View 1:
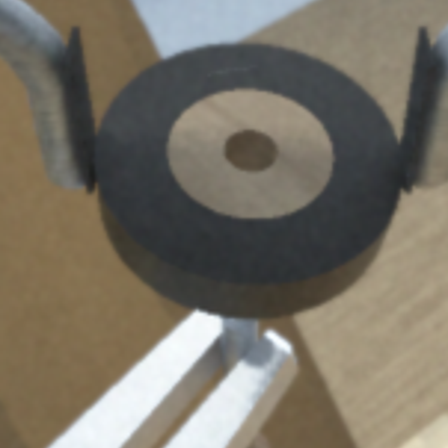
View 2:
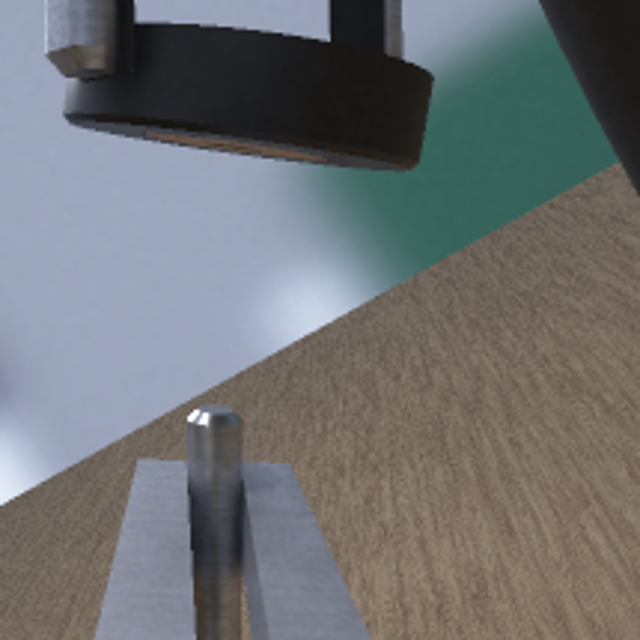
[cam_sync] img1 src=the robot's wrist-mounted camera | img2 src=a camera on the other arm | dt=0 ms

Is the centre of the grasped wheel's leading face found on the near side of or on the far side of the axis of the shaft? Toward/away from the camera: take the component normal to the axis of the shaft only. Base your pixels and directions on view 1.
near side
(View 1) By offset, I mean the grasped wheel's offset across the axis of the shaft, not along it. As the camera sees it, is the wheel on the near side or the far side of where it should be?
the near side
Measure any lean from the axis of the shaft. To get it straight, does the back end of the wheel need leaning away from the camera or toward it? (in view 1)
Away from the camera
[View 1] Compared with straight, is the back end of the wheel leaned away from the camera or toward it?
Toward the camera
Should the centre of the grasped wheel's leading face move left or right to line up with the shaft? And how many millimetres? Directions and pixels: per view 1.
left, 1.1 mm
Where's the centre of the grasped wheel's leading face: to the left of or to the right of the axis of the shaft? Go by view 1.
right
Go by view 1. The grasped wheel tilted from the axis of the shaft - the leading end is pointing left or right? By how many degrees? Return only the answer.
left, 5 degrees
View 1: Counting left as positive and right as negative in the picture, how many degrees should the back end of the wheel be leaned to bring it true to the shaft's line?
5°
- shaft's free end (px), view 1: (239, 311)
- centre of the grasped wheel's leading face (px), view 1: (245, 193)
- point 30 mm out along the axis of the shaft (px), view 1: (237, 192)
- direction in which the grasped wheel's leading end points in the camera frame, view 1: [-0.08, 0.42, 0.90]
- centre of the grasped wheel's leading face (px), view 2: (234, 147)
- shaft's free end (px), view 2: (215, 409)
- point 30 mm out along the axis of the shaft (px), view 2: (217, 159)
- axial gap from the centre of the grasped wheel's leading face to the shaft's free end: 31.4 mm
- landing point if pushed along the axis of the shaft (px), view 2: (231, 411)
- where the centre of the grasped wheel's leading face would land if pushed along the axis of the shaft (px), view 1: (245, 319)
